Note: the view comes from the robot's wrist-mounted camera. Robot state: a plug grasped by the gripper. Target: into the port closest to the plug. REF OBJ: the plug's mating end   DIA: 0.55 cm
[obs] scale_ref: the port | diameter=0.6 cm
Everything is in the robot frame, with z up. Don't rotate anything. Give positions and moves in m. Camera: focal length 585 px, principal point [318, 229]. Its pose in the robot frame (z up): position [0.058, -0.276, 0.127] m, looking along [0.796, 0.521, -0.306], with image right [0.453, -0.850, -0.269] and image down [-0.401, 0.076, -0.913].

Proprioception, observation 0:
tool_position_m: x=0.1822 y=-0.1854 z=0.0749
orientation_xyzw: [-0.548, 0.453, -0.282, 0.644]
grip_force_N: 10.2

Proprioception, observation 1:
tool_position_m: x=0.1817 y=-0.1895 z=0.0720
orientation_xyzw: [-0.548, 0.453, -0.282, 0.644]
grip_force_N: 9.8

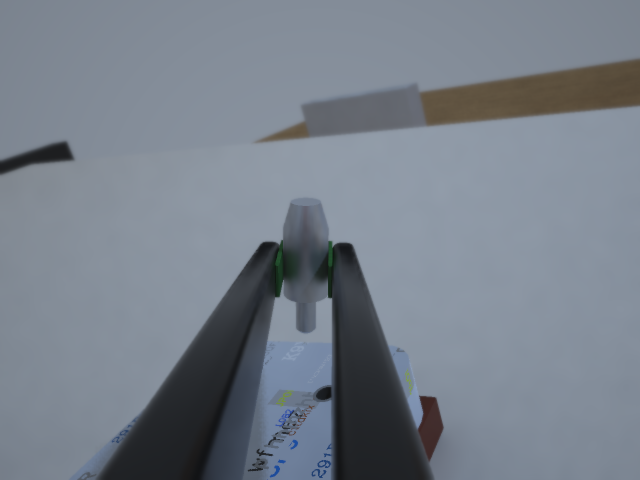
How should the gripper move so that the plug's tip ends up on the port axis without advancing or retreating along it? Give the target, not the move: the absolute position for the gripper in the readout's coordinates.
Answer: x=0.1815 y=-0.1896 z=0.0720

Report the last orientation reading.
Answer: [-0.548, 0.453, -0.282, 0.644]
